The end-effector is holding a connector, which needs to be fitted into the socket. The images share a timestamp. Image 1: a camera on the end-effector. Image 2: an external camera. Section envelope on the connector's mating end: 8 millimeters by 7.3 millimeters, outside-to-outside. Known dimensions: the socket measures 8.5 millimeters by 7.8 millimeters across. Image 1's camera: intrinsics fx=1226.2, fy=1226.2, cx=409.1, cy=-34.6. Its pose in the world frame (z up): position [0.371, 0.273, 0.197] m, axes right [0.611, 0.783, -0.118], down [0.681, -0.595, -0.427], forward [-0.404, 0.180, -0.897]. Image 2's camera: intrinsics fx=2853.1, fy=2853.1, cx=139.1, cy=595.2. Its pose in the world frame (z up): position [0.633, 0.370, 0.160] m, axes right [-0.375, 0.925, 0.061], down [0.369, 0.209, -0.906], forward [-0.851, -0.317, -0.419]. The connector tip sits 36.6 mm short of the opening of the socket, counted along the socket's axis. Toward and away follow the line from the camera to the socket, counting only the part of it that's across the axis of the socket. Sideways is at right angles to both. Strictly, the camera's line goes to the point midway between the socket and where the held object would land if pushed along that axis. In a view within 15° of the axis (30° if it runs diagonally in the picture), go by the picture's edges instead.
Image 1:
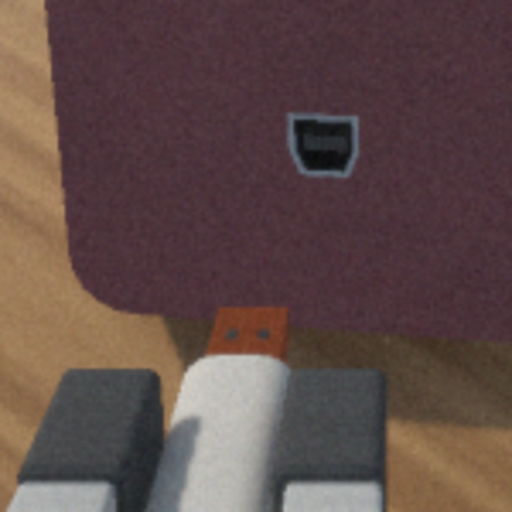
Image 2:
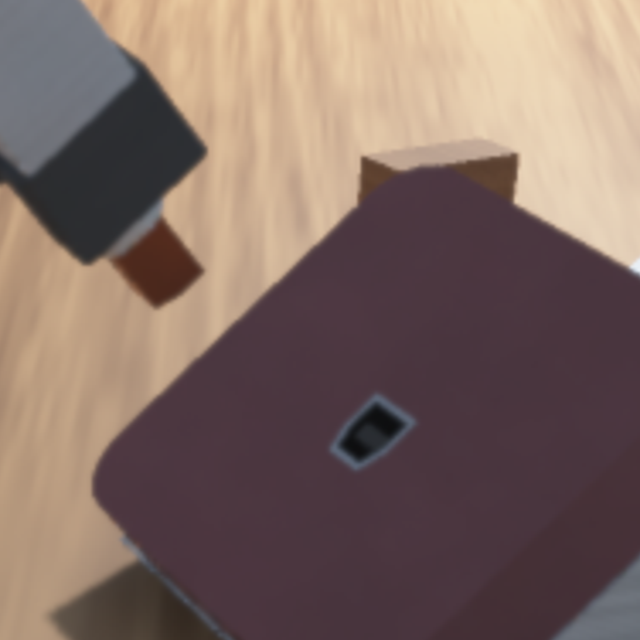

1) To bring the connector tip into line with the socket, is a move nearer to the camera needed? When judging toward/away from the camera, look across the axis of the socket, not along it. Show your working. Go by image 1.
Image 1: tip at (255, 333), socket at (323, 145)
Image 2: tip at (167, 280), socket at (370, 433)
Let g be the gap along the axis, d the offset away from image 1's camera, and s the offset to the right in image 1
s ≈ 2.9 mm
In image 1 it looks 22.8 mm out along the axis: 0.46 g + 0.89 d - 0.02 s = 22.8
In image 2 it looks 29.2 mm out along the axis: 0.81 g + 0.17 d - 0.56 s = 29.2
Solving: g = 36.6 mm, d = 6.7 mm
Answer: Yes
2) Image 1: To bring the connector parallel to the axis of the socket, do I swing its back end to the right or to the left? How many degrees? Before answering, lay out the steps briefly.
Tip at (255, 333)
20 mm back along its center line: (231, 447)
If it were straight, that would be at (201, 444)
The difference has a component of 27.1 px to the right
At about 9.91 px/mm, that's 27.1 / 9.91 = 2.7 mm
Its back end leans asin(2.7 / 20) = 8° that way, so its tip points to the left
Answer: Left, 8°
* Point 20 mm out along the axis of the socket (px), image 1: (290, 210)
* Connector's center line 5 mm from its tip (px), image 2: (146, 254)
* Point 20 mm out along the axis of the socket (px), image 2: (286, 330)
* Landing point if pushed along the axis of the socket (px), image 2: (326, 473)
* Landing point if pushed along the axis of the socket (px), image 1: (322, 191)
